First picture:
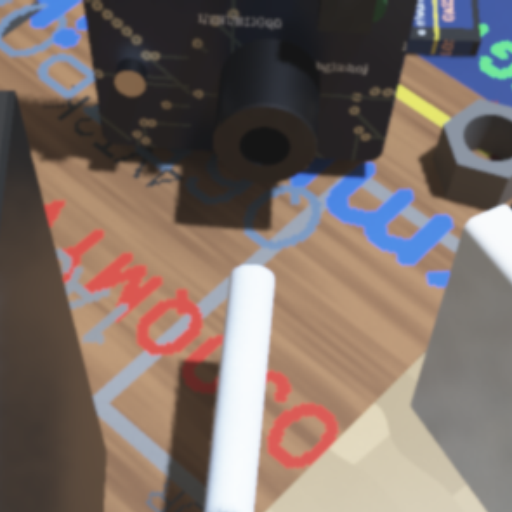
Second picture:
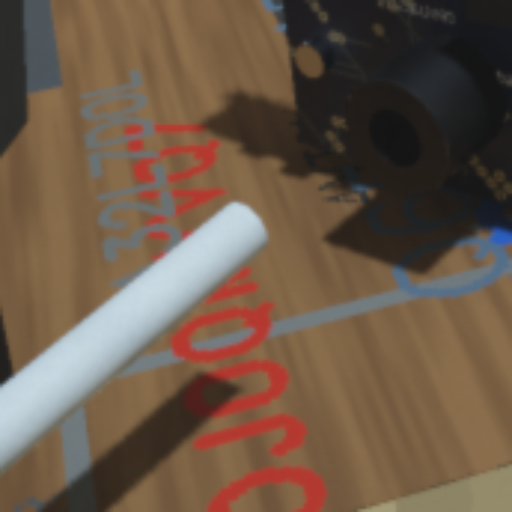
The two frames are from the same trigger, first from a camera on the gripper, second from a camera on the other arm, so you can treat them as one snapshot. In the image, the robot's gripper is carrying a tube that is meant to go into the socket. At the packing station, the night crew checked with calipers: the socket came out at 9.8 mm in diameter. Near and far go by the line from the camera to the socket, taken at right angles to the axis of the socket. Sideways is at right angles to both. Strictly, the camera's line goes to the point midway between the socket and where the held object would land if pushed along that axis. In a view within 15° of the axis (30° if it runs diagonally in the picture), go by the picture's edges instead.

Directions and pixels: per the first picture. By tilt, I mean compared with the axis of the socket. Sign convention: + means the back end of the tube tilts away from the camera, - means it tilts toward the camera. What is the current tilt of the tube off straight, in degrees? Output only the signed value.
+2.6
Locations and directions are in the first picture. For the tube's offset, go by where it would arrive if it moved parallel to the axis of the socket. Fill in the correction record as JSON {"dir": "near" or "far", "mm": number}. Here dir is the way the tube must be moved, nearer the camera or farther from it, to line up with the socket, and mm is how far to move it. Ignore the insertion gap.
{"dir": "far", "mm": 4}
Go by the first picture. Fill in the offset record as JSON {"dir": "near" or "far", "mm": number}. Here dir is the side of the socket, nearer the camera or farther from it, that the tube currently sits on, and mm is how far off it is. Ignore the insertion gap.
{"dir": "near", "mm": 4}
